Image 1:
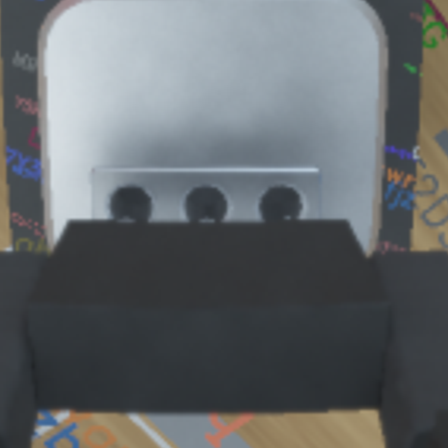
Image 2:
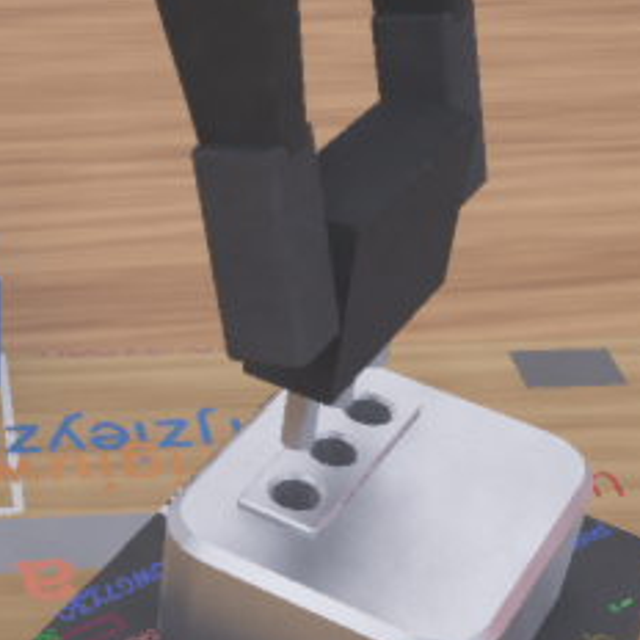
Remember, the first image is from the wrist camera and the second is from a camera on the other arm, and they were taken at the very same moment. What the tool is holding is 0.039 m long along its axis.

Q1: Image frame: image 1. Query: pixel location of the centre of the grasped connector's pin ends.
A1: (207, 233)

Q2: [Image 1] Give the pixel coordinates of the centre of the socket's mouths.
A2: (205, 208)

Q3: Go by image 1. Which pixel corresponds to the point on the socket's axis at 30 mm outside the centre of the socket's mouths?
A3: (205, 285)

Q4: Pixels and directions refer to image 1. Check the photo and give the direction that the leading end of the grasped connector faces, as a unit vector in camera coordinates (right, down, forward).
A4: [0.00, -0.17, 0.99]

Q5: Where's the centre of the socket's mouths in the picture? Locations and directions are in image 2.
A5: (334, 448)

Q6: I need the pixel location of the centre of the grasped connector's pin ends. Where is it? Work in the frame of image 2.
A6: (335, 398)

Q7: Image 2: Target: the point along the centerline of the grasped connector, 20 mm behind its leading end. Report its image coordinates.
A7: (355, 279)

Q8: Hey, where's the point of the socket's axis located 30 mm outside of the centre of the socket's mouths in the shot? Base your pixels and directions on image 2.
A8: (365, 273)

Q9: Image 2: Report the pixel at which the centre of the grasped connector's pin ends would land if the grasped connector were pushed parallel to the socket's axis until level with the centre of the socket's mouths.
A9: (327, 446)

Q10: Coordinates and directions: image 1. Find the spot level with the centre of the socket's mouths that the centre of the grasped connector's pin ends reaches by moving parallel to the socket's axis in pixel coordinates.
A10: (207, 214)

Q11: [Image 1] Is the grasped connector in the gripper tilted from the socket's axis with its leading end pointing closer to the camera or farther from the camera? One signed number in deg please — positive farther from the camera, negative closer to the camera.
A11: -0.2

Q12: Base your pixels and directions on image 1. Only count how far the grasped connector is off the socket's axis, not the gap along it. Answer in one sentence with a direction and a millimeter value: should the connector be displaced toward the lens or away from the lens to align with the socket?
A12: It should be displaced 1.0 mm toward the lens.

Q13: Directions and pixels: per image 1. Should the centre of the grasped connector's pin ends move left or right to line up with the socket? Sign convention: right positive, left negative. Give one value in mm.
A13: -0.2

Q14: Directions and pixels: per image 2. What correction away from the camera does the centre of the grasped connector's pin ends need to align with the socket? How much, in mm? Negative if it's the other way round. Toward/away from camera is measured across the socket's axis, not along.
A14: -0.1
